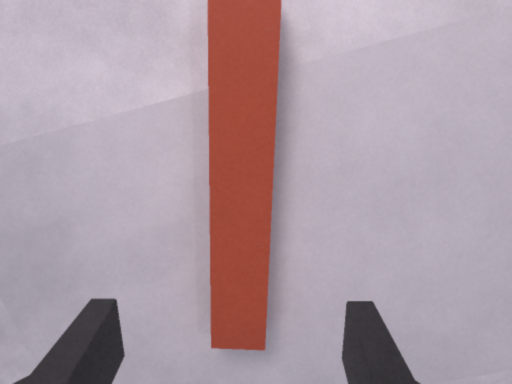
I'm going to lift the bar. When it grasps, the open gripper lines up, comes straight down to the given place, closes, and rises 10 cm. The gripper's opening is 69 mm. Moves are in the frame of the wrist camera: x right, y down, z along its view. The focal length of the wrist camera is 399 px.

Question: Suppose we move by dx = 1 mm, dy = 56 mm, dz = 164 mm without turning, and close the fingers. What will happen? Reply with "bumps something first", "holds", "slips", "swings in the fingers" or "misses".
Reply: holds

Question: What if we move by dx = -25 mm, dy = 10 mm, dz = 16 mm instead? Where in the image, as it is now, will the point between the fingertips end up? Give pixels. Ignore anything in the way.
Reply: (163, 341)

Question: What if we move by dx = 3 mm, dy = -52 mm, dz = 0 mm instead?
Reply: (242, 162)
